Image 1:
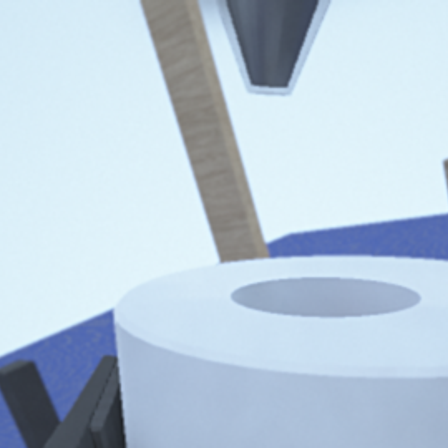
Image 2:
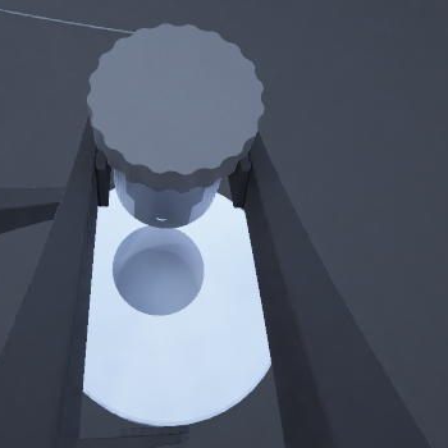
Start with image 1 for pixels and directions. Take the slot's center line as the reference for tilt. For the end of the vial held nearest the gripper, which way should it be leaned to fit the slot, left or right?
left

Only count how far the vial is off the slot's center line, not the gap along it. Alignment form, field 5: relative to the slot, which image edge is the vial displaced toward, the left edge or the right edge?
Left edge

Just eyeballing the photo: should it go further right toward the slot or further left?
It should go further right.

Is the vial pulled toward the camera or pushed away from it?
pushed

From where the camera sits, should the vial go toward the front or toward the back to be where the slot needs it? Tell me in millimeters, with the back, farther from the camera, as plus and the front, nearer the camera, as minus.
-1.3 mm
